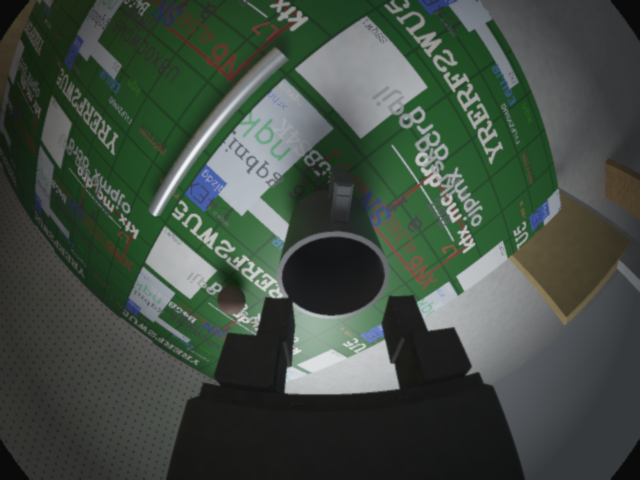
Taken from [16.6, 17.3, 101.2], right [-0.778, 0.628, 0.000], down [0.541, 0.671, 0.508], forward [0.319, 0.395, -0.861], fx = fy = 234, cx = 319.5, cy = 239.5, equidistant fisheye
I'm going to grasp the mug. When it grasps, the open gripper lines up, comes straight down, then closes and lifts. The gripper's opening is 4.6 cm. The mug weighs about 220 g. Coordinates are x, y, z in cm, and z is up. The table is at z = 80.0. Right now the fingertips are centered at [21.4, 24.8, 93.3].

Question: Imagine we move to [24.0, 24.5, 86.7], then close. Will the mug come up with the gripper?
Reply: Yes.

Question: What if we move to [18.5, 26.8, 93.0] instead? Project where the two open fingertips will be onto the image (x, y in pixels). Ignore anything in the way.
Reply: [363, 304] and [443, 299]

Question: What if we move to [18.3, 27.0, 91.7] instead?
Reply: [364, 286] and [438, 283]

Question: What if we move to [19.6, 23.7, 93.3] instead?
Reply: [305, 283] and [404, 281]

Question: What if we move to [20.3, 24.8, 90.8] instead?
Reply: [311, 271] and [390, 270]

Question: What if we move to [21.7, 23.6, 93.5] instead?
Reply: [271, 304] and [367, 304]

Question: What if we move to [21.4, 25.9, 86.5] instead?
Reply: [311, 251] and [371, 250]

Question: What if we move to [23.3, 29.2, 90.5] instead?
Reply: [318, 325] and [381, 323]

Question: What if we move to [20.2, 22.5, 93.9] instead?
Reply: [275, 281] and [385, 281]
